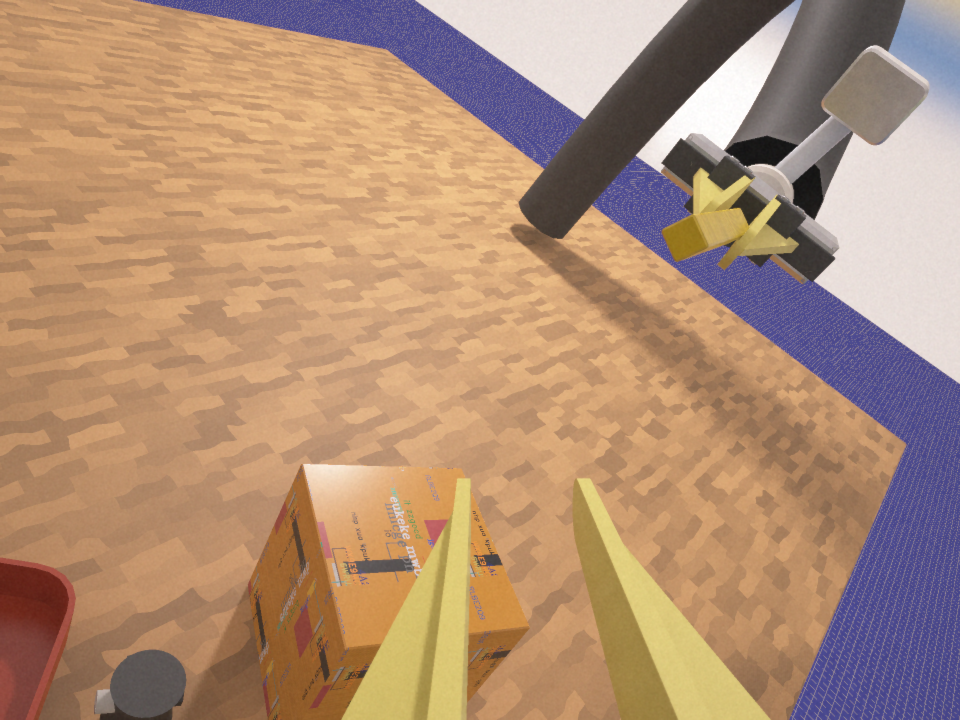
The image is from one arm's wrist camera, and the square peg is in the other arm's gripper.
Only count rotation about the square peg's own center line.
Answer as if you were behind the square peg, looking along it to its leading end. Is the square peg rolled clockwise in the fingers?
no
